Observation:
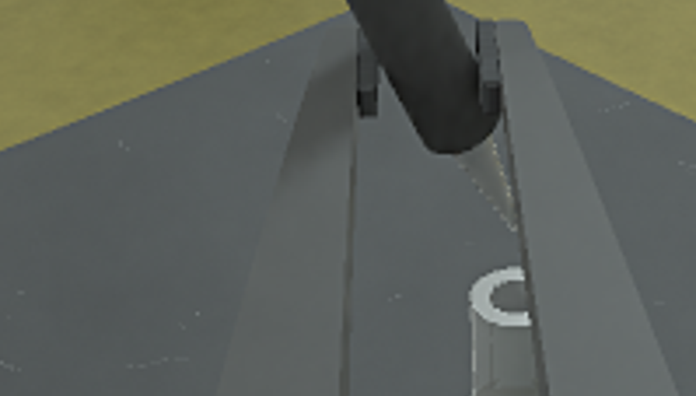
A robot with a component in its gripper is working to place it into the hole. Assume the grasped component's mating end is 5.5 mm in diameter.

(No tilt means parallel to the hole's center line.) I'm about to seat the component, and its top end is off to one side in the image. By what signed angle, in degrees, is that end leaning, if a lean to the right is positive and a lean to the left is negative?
-21°
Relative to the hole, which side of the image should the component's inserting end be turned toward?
Left
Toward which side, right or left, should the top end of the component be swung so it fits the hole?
right
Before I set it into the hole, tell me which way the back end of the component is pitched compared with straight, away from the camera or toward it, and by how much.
Toward the camera by 4°
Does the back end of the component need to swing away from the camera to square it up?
Yes
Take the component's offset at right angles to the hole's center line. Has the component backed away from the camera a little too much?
No
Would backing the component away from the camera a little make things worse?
No
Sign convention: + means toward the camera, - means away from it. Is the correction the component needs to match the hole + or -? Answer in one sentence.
The correction is -.
